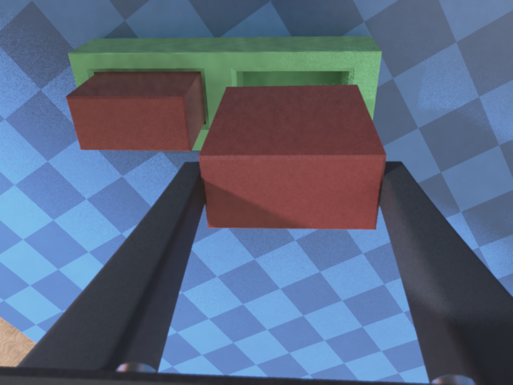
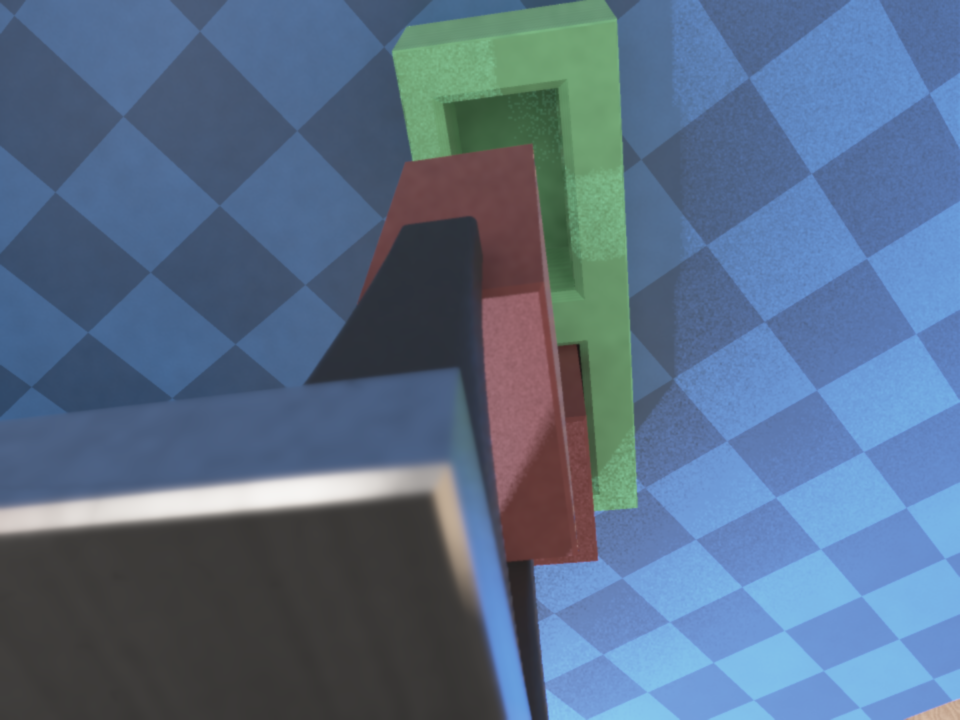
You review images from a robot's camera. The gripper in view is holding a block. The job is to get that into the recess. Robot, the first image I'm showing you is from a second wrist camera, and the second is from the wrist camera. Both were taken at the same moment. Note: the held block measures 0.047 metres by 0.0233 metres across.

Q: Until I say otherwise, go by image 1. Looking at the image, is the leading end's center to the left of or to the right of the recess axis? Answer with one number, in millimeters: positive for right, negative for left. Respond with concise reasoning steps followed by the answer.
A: Leading end at [290, 115], recess at [291, 100]
Gap along the axis ≈ 29.9 mm
Pushed straight in, it lands at [291, 89]
Its miss has a component of 0.6 px left
Scale that way ≈ 2.28 px/mm
Offset = 0.6 / 2.28 = 0.3 mm
=> -0.3
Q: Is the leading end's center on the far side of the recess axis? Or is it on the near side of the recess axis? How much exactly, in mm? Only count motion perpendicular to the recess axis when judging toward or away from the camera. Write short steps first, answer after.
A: Image 1: leading end at [290, 115], recess at [291, 100]
Image 2: leading end at [488, 267], recess at [513, 205]
Let g be the gap along the axis, d the offset away from image 1's camera, and s the offset to the right in image 1
s ≈ -0.3 mm
In image 1 it looks 5.4 mm out along the axis: 0.34 g + 0.94 d = 5.4
In image 2 it looks 11.8 mm out along the axis: 0.37 g - 0.11 d - 0.92 s = 11.8
Solving: g = 29.7 mm, d = -5.0 mm
=> 5.0 mm to the near side
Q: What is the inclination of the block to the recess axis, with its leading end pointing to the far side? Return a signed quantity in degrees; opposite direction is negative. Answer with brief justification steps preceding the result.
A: Leading end at [290, 115]
50 mm back along its center line: [290, 184]
If it were straight, that would be at [290, 184]
The difference has a component of 0.0 px to the near side
At about 3.09 px/mm, that's 0.0 / 3.09 = 0.0 mm
Its rear end leans asin(0.0 / 50) = 0° that way
=> 0
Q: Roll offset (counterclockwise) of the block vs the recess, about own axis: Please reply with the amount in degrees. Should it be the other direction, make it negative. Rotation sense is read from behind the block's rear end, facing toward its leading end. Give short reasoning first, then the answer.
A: Across its leading end, its midline runs from [231, 115] to [352, 114]
Matched to the recess, that would run from [231, 114] to [351, 115]
So it's rolled about 1° counterclockwise
=> 1
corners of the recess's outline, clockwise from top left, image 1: [235, 72], [349, 72], [344, 126], [238, 126]
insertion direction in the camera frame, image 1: [0.07, -0.54, 0.84]
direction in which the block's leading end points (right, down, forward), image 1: [0.07, -0.54, 0.84]
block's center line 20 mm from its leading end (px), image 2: [485, 317]
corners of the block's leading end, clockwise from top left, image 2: [411, 164], [528, 147], [554, 357], [454, 368]
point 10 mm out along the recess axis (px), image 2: [513, 223]
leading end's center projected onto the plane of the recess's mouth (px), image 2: [490, 210]
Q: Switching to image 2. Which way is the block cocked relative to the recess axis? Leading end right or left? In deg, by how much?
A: 0°
